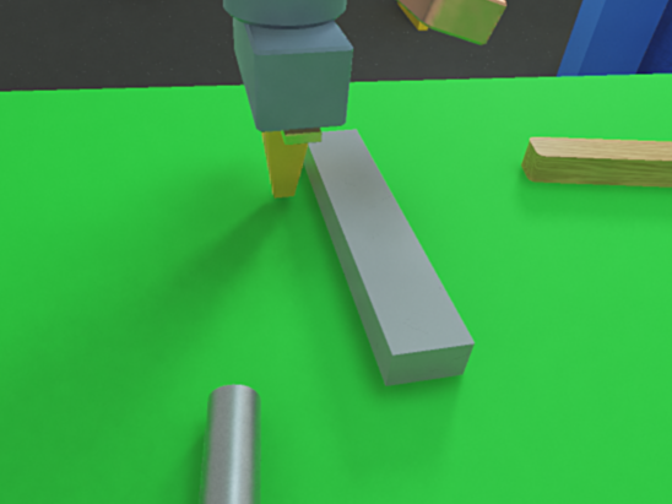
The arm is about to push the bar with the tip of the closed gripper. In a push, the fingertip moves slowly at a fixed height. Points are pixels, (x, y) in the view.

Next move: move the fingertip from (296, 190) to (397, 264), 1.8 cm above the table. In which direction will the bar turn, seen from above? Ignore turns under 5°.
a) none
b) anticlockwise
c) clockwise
b
